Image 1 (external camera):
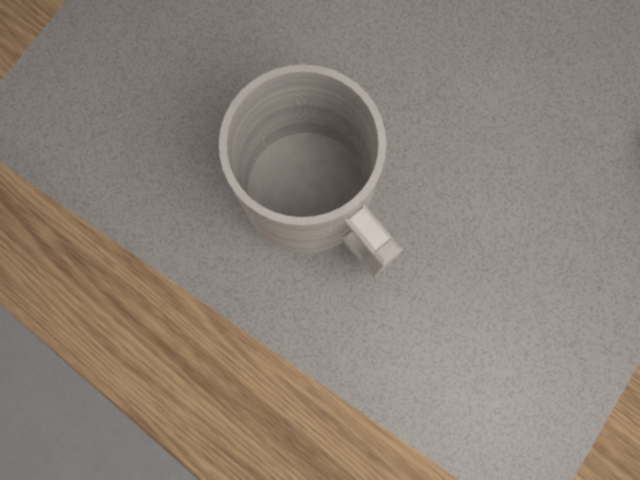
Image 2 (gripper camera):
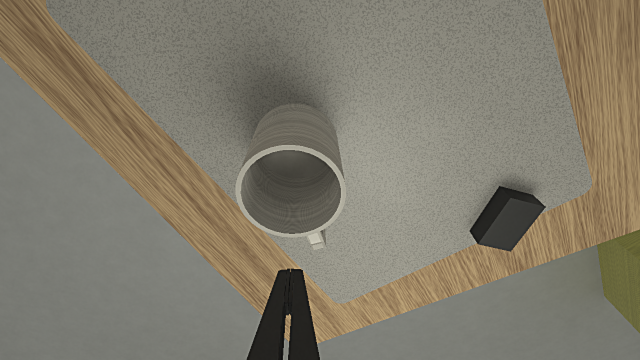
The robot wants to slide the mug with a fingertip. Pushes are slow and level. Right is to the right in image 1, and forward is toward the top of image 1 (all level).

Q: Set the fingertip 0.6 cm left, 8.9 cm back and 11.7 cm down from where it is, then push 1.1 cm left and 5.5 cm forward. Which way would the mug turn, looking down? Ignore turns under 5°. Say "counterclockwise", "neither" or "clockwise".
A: clockwise
